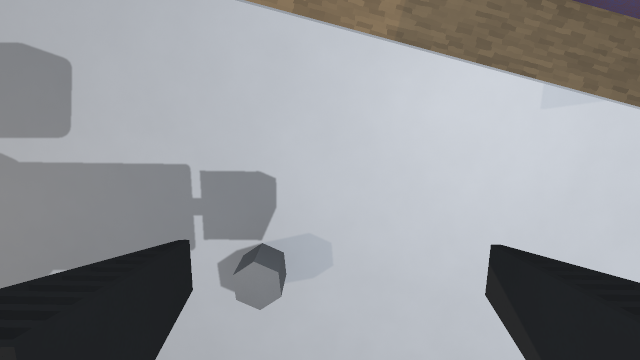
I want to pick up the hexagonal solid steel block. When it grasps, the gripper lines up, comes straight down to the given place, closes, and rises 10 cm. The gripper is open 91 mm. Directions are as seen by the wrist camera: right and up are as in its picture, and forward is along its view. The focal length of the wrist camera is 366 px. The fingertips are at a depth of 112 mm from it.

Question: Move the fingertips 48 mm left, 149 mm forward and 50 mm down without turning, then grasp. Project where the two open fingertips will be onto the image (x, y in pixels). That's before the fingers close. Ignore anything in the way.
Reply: (197, 286) and (324, 288)

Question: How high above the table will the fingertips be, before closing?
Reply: 33 mm

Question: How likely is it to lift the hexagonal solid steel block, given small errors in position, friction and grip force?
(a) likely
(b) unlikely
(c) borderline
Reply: c

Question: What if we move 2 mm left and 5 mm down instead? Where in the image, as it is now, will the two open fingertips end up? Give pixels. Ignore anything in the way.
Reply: (185, 280) and (480, 285)

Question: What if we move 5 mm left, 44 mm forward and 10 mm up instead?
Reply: (216, 217) and (429, 220)

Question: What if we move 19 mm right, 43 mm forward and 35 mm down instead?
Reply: (272, 323) and (487, 327)
